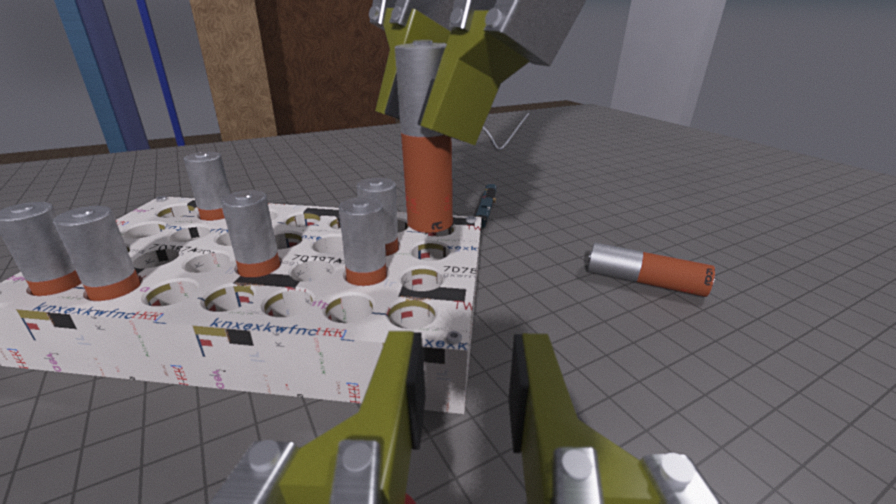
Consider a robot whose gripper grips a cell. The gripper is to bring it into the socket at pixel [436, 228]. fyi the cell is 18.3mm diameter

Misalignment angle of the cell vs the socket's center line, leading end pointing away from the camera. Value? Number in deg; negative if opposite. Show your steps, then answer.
Leading end at (430, 223)
50 mm back along its center line: (424, 93)
If it were straight, that would be at (430, 92)
The difference has a component of 0.3 px closer to the camera
At about 0.49 px/mm, that's 0.3 / 0.49 = 0.6 mm
Its top leans asin(0.6 / 50) = 1° that way, so its leading end points farther from the camera
So: 1
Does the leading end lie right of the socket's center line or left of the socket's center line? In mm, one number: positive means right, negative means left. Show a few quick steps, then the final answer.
Leading end at (430, 223), socket at (436, 228)
Gap along the axis ≈ 31.0 mm
Pushed straight in, it lands at (430, 286)
Its miss has a component of 6.4 px left
Scale that way ≈ 2.01 px/mm
Offset = 6.4 / 2.01 = 3.2 mm
So: -3.2
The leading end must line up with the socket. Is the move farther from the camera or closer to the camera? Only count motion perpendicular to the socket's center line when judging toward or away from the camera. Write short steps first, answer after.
Leading end at (430, 223), socket at (436, 228)
Gap along the axis ≈ 31.0 mm
Pushed straight in, it lands at (430, 286)
Its miss has a component of 58.1 px closer to the camera
Scale that way ≈ 0.99 px/mm
Offset = 58.1 / 0.99 = 58.7 mm
So: Farther
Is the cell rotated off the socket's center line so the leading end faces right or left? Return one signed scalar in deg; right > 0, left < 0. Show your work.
Leading end at (430, 223)
50 mm back along its center line: (424, 93)
If it were straight, that would be at (430, 92)
The difference has a component of 5.7 px left
At about 2.89 px/mm, that's 5.7 / 2.89 = 2.0 mm
Its top leans asin(2.0 / 50) = 2° that way, so its leading end points right
So: 2
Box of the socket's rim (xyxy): [419, 220, 454, 235]
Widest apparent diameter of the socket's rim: 34 px
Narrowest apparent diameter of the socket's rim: 15 px
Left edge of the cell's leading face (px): (407, 223)
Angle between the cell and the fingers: 25 deg
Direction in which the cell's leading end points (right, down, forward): [0.02, 0.87, 0.50]
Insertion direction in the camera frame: [-0.02, 0.87, 0.49]
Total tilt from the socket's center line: 2 deg
